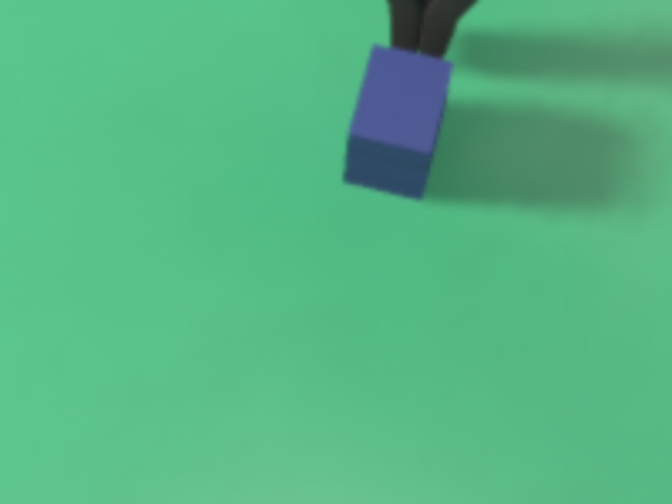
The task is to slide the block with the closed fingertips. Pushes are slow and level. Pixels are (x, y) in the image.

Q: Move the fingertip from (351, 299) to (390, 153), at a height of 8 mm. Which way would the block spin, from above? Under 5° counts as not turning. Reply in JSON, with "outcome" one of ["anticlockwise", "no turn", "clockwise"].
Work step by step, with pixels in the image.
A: In the image, it goes mostly up.
The center of mass is at (397, 123). Projected to the push's height, it's at (395, 132).
The push's line passes through the center of mass.
Pushing up, through the center of mass, slides it with almost no turn.
Answer: {"outcome": "no turn"}
